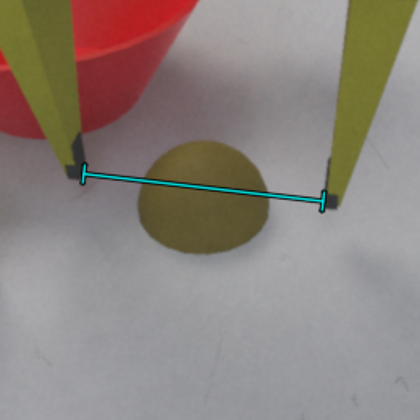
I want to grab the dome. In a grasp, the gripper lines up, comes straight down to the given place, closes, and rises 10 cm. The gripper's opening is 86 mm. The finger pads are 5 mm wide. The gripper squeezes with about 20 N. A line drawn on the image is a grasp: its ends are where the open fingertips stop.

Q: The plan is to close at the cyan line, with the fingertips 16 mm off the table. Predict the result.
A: It slips out of the fingers as they lift.
